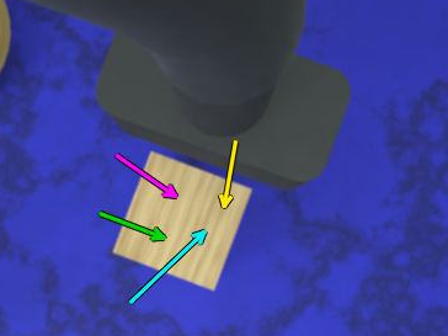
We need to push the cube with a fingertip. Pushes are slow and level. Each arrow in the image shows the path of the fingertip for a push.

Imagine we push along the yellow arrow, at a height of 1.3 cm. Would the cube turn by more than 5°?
Yes

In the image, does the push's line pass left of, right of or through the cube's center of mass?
Right of it

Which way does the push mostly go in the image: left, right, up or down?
down

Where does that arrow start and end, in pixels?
From [235, 141] to [224, 206]
